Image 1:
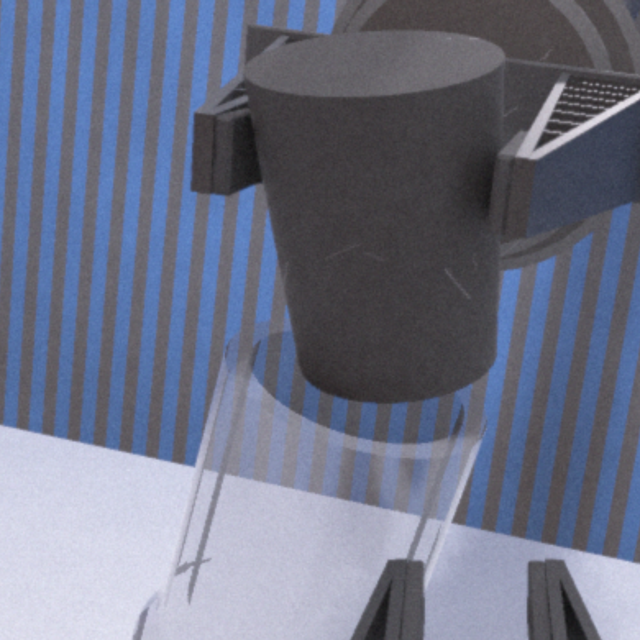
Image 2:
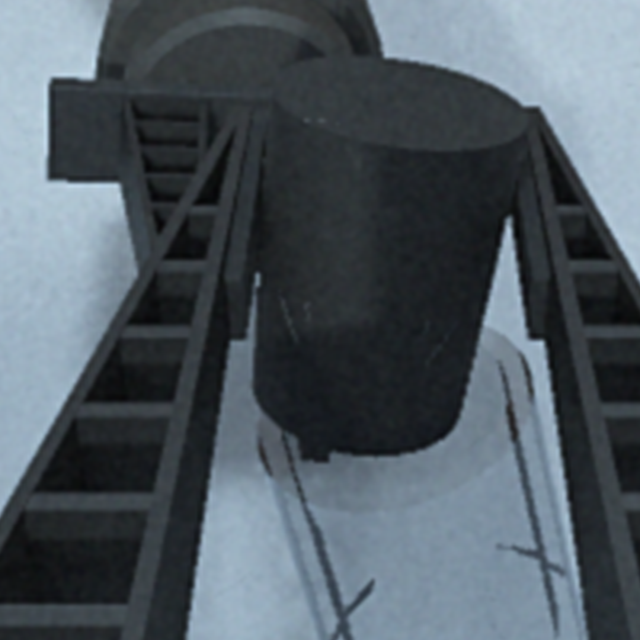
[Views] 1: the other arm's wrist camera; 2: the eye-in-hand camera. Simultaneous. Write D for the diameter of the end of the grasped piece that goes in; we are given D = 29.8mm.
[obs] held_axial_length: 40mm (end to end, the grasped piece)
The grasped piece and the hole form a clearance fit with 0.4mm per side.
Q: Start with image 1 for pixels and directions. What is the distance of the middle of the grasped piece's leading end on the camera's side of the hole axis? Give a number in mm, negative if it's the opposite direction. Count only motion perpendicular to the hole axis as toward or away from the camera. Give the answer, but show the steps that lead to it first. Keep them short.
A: Image 1: leading end at (398,354), hole at (359,383)
Image 2: leading end at (357,389), hole at (394,403)
Let g be the gap along the axis, d the offset away from image 1's camera, and s the offset to the right in image 1
s ≈ 3.9 mm
In image 1 it looks 5.4 mm out along the axis: 0.9 g + 0.44 d - 0.01 s = 5.4
In image 2 it looks 2.8 mm out along the axis: 0.79 g - 0.62 d + 0.06 s = 2.8
Solving: g = 5.0 mm, d = 2.2 mm
Answer: -2.2
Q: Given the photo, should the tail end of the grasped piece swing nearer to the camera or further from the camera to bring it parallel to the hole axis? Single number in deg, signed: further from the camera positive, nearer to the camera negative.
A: 5
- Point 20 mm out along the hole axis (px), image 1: (400,252)
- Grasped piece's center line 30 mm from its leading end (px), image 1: (380,141)
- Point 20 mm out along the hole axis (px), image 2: (360,276)
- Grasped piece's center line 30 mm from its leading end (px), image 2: (388,174)
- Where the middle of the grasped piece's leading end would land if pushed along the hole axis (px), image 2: (366,420)
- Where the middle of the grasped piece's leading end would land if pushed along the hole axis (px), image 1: (388,385)
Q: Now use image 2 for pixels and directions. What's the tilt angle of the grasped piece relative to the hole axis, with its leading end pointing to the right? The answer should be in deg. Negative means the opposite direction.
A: -21
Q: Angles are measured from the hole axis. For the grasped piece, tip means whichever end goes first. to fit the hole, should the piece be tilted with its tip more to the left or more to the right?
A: right
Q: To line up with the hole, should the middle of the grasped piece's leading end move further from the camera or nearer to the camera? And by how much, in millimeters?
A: Further, 1.7 mm
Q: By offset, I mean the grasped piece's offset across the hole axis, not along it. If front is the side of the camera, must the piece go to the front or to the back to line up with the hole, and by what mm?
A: To the back, 1.7 mm.
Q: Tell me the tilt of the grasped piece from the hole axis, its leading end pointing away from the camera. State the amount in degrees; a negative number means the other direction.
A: -2
